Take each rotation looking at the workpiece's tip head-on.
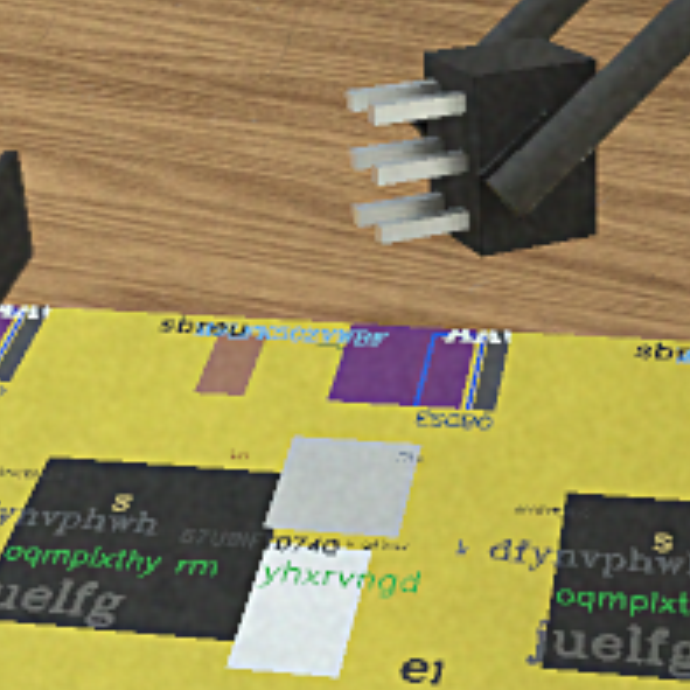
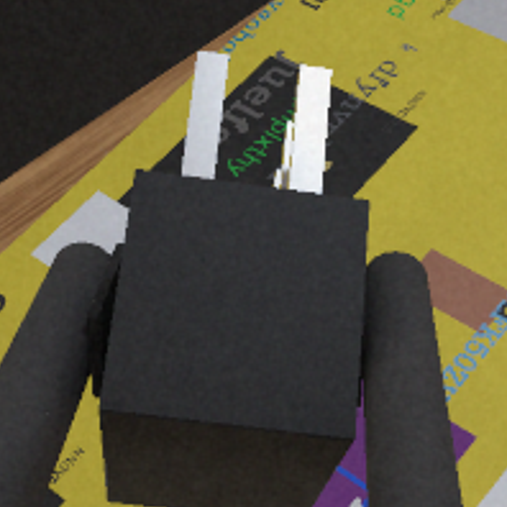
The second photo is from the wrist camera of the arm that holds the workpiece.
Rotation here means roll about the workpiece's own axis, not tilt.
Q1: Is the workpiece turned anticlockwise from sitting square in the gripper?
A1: yes
